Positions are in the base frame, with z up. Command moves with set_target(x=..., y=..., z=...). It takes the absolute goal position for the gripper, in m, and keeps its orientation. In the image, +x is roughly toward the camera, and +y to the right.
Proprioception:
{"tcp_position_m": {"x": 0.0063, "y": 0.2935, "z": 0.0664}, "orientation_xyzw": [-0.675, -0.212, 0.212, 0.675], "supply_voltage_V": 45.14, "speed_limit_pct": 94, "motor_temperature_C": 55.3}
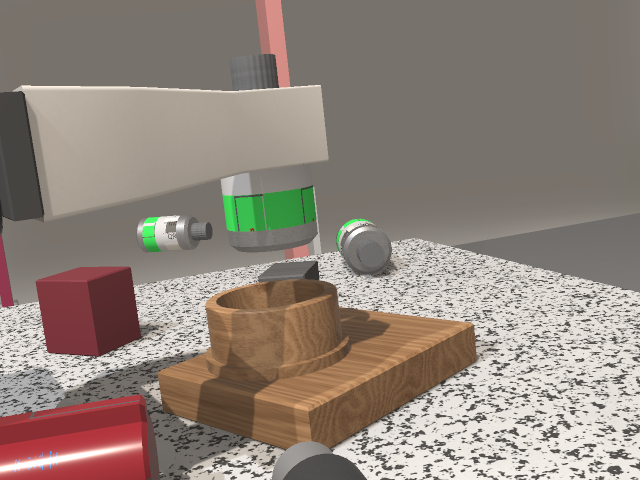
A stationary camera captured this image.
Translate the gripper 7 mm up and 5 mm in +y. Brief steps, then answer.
Now at {"x": 0.0063, "y": 0.2935, "z": 0.0664}
Move by {"x": 0.0000, "y": 0.0050, "z": 0.0070}
x: 0.0063 + 0.0000 = 0.0063
y: 0.2935 + 0.0050 = 0.2985
z: 0.0664 + 0.0070 = 0.0734
Answer: set_target(x=0.0063, y=0.2985, z=0.0734)
